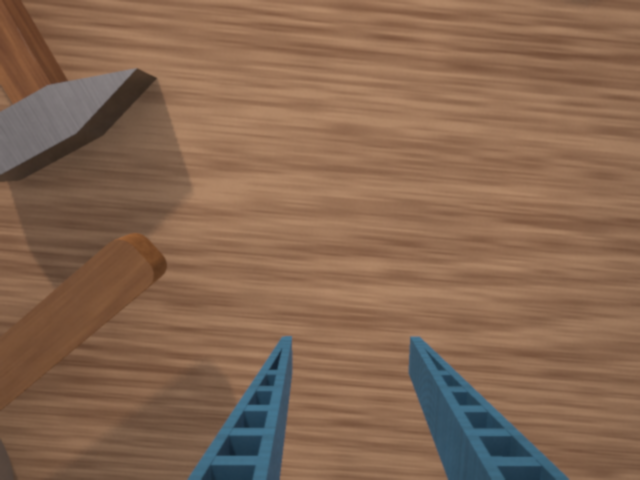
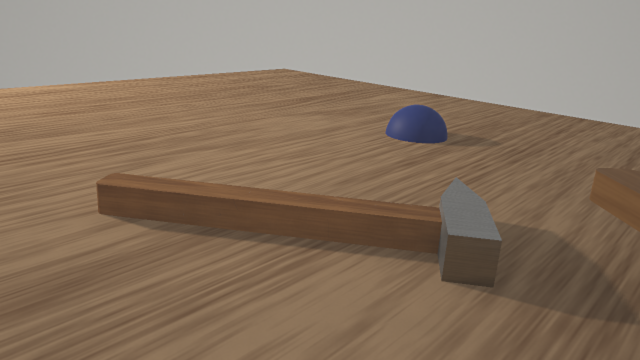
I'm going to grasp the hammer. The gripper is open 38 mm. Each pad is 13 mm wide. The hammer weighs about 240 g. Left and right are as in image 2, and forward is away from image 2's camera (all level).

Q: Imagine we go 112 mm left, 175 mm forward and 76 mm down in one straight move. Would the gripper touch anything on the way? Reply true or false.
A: true
